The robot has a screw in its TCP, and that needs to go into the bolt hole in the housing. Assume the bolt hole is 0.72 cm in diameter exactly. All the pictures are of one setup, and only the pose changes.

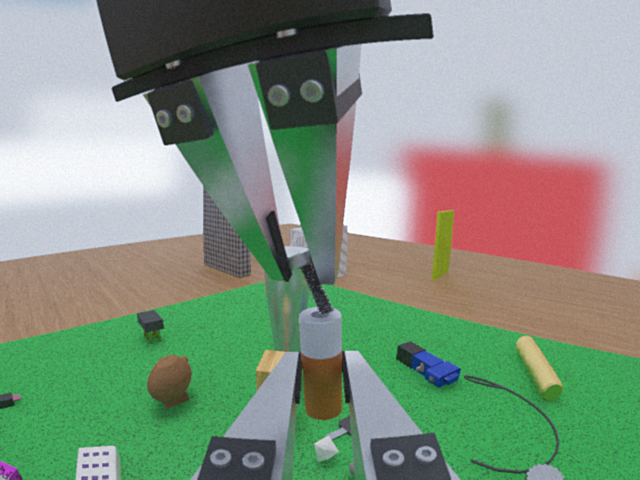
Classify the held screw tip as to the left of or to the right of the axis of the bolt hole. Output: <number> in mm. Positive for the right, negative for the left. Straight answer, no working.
2.9
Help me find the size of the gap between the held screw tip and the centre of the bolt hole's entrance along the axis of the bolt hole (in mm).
1.4 mm

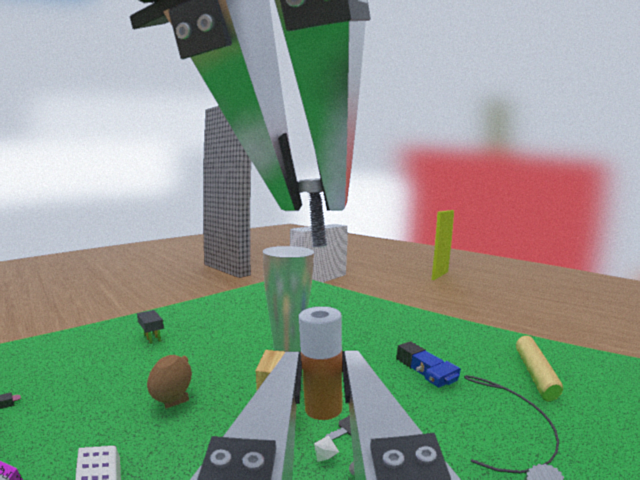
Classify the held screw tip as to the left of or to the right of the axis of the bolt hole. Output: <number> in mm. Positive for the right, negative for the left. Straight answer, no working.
0.9
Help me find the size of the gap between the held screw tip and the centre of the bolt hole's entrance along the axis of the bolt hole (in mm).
26.3 mm

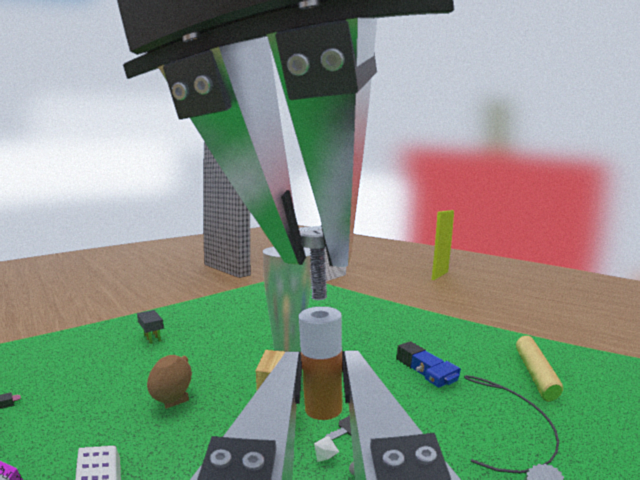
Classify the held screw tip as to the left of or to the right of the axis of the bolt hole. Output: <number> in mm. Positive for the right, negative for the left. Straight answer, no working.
0.0
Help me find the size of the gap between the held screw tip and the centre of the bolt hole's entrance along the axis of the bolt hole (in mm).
6.8 mm
